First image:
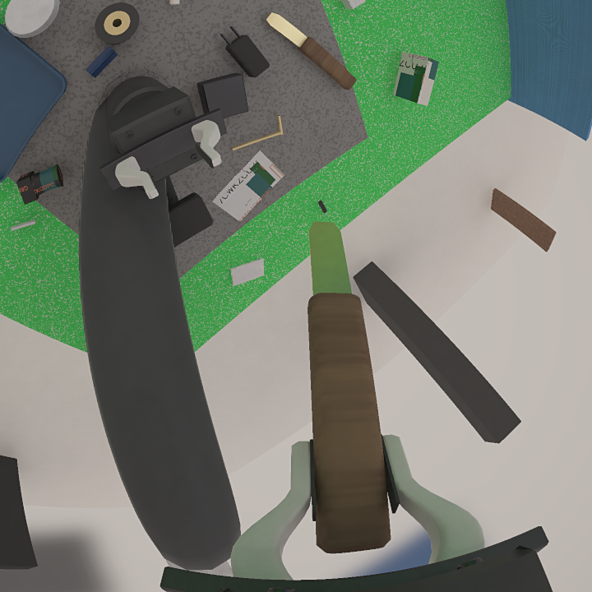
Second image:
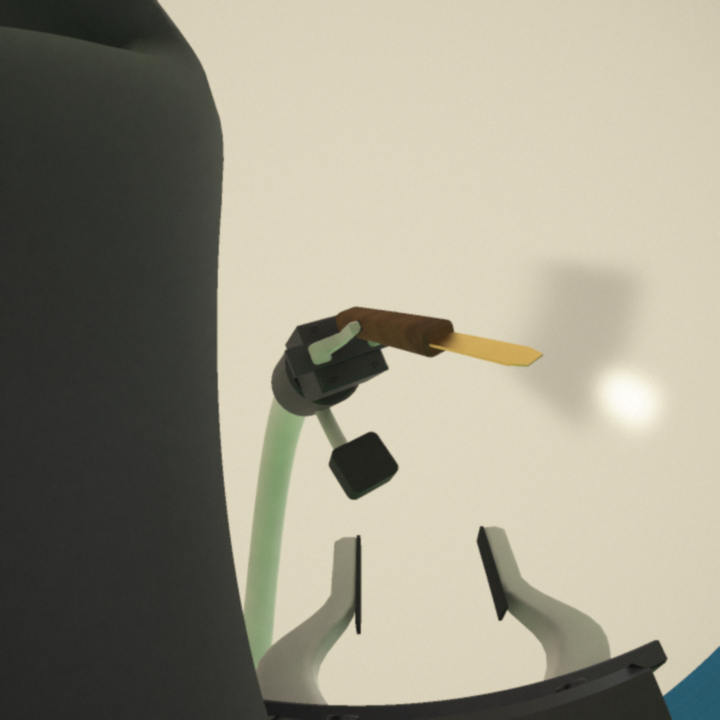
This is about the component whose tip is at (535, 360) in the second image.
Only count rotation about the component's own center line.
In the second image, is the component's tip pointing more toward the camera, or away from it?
Toward

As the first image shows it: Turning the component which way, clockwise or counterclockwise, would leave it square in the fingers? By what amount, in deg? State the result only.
Counterclockwise, 6 degrees
